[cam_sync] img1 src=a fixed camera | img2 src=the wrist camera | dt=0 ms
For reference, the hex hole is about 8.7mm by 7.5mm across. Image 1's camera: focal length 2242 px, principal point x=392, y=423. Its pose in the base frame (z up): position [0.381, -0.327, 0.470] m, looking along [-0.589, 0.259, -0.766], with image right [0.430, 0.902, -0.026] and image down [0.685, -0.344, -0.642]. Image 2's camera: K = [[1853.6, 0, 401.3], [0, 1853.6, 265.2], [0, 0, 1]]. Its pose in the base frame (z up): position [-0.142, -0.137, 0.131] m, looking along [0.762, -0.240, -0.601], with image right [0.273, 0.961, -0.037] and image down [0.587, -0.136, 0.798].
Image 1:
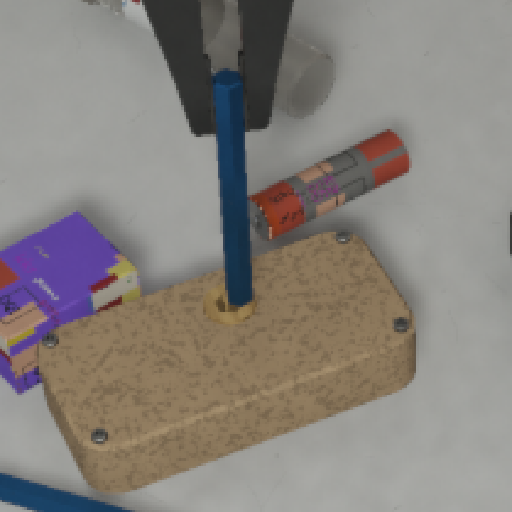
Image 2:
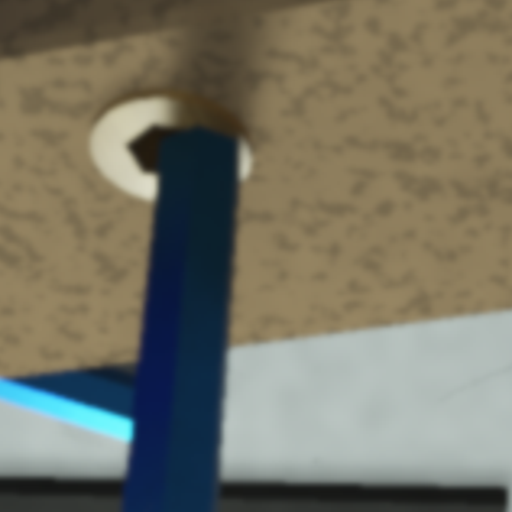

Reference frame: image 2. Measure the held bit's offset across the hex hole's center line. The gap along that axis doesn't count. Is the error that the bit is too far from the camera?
No
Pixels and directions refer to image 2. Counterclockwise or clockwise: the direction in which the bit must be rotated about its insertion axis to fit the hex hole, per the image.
counterclockwise
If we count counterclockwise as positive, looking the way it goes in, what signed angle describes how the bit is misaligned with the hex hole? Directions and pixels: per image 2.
-16°
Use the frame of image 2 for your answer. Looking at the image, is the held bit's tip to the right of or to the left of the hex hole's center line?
Right
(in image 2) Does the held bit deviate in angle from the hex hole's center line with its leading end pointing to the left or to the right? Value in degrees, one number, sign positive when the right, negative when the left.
-2
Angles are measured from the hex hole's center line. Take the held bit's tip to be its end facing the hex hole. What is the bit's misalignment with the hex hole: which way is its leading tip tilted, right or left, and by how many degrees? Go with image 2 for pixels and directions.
Left, 2 degrees
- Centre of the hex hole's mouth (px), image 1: x=229, y=302
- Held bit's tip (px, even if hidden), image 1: x=239, y=297
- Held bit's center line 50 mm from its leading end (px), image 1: x=231, y=163
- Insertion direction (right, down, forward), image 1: [0.03, 0.64, 0.77]
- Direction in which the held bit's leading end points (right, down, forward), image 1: [-0.01, 0.65, 0.76]
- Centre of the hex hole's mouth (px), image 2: x=170, y=153
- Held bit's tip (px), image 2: x=201, y=150
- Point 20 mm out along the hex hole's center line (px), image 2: x=144, y=331
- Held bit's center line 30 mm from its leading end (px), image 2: x=177, y=427
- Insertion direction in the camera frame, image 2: [0.04, -0.80, 0.60]
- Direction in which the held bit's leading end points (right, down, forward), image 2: [0.00, -0.79, 0.61]
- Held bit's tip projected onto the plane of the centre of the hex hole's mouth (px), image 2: x=202, y=147
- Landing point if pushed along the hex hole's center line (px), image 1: x=240, y=298
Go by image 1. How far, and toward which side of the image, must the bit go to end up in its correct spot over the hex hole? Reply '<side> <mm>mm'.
left 2.9mm
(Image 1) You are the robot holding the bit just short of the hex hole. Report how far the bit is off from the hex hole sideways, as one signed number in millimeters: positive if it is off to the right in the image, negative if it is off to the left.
+2.9 mm
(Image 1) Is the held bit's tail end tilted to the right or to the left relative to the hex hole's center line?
Right
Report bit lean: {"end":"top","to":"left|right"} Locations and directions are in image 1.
{"end":"top","to":"right"}
